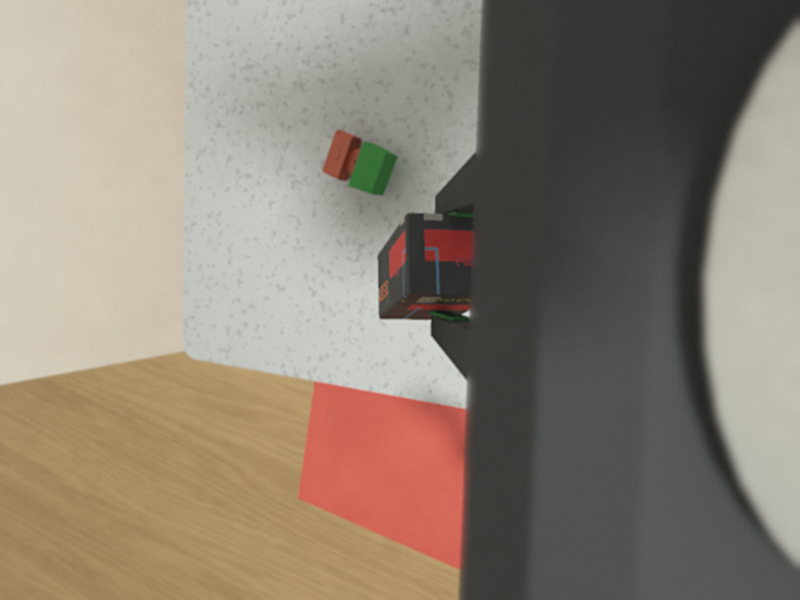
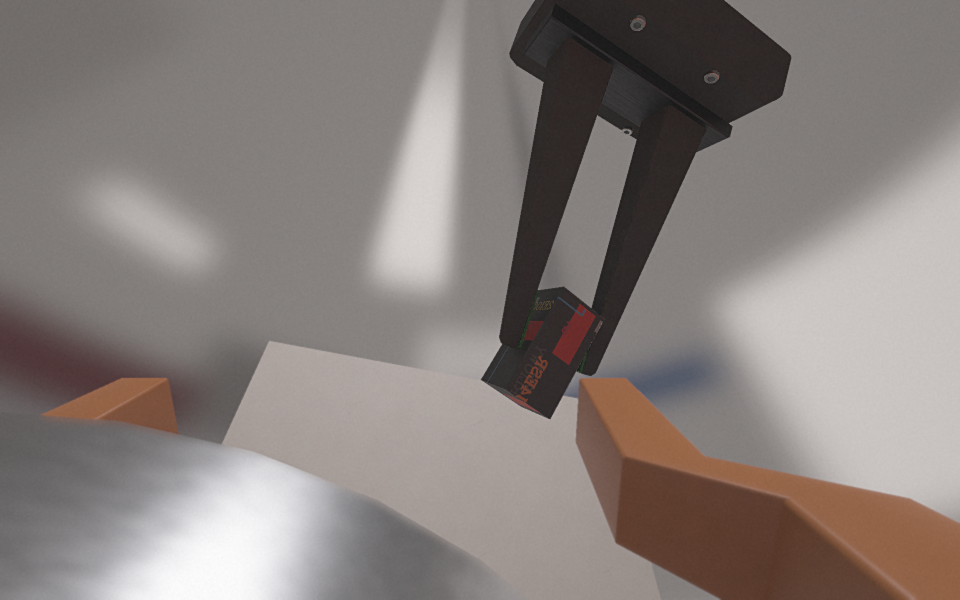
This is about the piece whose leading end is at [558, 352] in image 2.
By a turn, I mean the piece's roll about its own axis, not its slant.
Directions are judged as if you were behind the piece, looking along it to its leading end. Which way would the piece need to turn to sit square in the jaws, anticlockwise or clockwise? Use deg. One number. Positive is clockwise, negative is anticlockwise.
13.7
